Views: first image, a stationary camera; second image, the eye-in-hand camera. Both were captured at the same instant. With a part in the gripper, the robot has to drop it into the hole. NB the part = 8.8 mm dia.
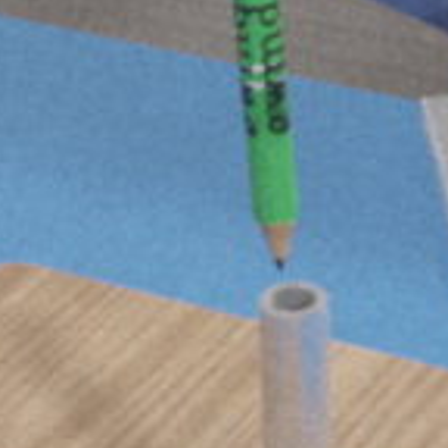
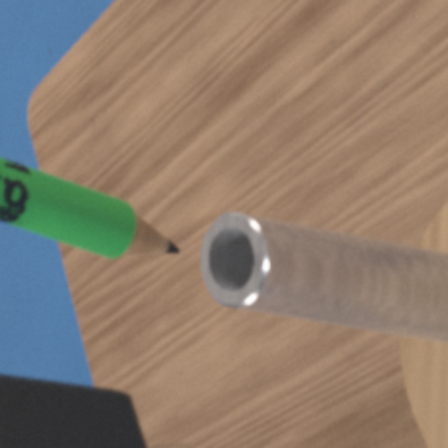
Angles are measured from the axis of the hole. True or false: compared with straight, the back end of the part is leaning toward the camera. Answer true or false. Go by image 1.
false
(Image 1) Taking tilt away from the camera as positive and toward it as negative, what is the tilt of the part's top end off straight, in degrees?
+7°
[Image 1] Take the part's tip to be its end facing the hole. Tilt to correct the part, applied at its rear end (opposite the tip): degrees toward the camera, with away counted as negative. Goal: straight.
7°
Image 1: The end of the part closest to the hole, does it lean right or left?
It leans right.
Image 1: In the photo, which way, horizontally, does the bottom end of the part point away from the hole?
Right
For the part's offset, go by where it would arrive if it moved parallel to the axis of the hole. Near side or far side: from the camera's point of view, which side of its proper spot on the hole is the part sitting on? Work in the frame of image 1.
Near side
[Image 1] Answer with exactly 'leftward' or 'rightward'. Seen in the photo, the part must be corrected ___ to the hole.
rightward
